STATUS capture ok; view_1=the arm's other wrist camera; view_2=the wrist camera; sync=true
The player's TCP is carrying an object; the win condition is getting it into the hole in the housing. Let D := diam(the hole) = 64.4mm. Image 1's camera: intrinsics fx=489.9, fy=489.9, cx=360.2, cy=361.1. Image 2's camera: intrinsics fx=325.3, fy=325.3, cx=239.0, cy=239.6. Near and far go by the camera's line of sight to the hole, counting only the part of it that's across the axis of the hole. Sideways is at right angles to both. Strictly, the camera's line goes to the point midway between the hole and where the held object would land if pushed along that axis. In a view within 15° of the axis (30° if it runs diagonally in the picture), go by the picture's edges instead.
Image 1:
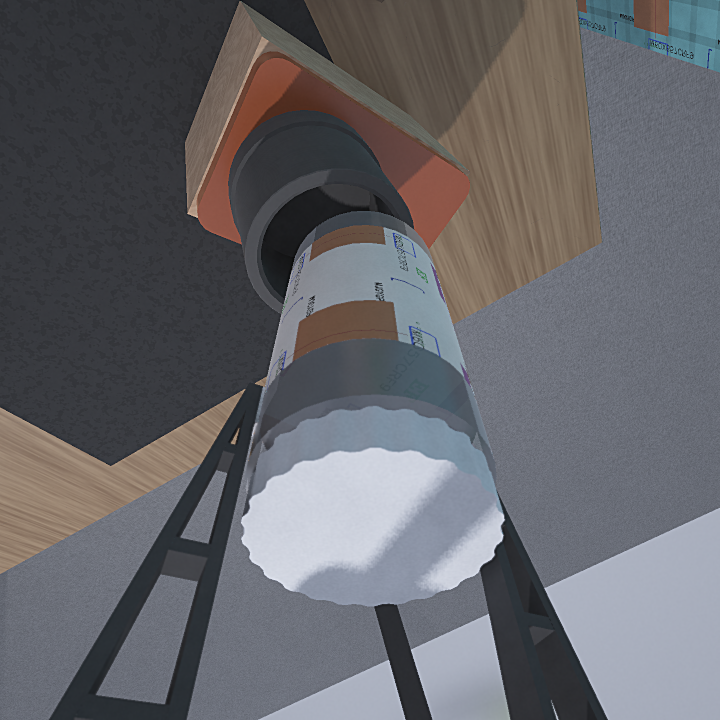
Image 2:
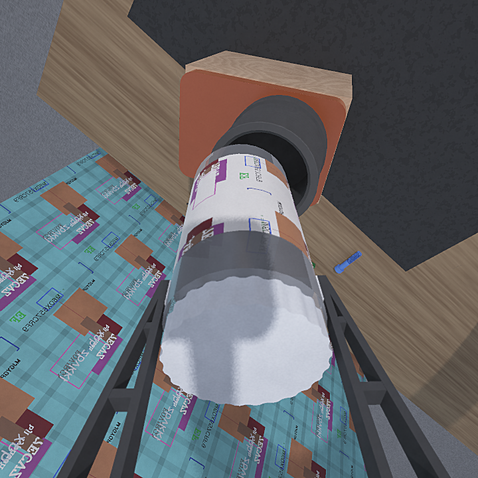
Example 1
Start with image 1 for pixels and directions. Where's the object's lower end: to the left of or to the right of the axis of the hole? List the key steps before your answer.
Leading end at (363, 278), hole at (333, 255)
Gap along the axis ≈ 16.3 mm
Pushed straight in, it lands at (353, 259)
Its miss has a component of 16.7 px to the right
Scale that way ≈ 2.18 px/mm
Offset = 16.7 / 2.18 = 7.7 mm
=> right

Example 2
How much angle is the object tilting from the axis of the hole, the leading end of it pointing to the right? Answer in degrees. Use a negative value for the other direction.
11

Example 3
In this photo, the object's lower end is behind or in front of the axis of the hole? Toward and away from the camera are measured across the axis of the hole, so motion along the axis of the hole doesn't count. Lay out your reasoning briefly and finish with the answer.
Image 1: leading end at (363, 278), hole at (333, 255)
Image 2: leading end at (240, 188), hole at (260, 179)
Let g be the gap along the axis, d the offset away from image 1's camera, and s the offset to the right in image 1
s ≈ 7.6 mm
In image 1 it looks 14.5 mm out along the axis: 0.55 g + 0.84 d - 0.03 s = 14.5
In image 2 it looks 11.5 mm out along the axis: 0.46 g - 0.33 d + 0.82 s = 11.5
Solving: g = 16.4 mm, d = 6.8 mm
=> behind

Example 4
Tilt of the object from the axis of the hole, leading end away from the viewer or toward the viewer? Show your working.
Leading end at (363, 278)
50 mm back along its center line: (365, 342)
If it were straight, that would be at (399, 353)
The difference has a component of 19.9 px toward the viewer
At about 1.94 px/mm, that's 19.9 / 1.94 = 10.3 mm
Its rear end leans asin(10.3 / 50) = 12° that way, so its leading end points away from the viewer
=> away
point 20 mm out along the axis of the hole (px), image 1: (343, 279)
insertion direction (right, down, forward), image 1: [-0.26, -0.66, 0.70]
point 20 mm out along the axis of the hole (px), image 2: (254, 192)
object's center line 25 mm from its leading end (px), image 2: (240, 207)
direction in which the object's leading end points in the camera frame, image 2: [-0.01, -0.59, 0.81]
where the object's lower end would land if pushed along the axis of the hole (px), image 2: (246, 178)
